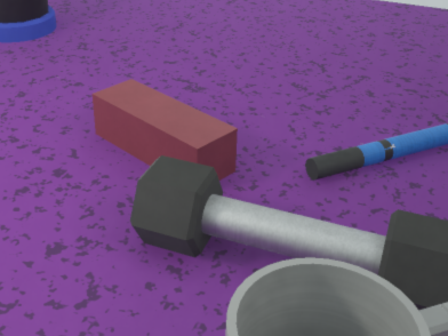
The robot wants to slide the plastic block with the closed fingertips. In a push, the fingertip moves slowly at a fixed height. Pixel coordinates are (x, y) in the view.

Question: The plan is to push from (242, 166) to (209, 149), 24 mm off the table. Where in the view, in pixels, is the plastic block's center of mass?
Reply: (161, 131)

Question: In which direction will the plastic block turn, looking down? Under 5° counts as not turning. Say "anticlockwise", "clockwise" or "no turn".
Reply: no turn
